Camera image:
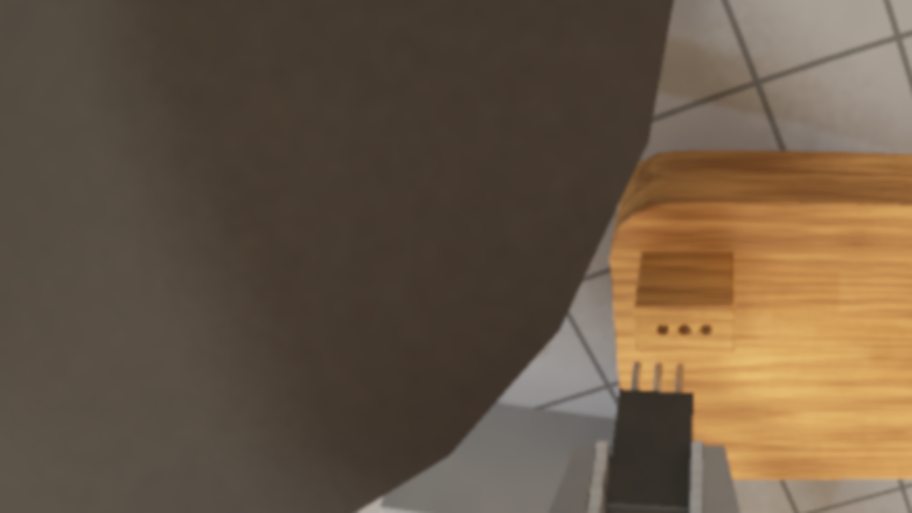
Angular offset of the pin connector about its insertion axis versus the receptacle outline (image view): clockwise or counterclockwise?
clockwise
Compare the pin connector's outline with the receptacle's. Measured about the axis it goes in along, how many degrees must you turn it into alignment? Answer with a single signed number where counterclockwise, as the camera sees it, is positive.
+4.4 degrees
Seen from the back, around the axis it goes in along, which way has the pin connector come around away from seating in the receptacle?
Clockwise
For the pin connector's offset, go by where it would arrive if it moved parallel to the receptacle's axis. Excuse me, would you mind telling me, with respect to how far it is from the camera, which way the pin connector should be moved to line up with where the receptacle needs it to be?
Nearer the camera
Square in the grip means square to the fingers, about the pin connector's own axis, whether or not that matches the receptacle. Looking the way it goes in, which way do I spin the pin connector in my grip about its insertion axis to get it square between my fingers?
Counterclockwise
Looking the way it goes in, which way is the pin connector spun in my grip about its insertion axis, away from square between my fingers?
Clockwise
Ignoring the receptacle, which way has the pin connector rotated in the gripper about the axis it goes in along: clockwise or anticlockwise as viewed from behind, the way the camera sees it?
clockwise
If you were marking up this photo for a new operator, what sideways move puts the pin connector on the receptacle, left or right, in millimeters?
Right, 3.8 mm
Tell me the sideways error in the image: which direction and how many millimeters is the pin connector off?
Left, 3.8 mm
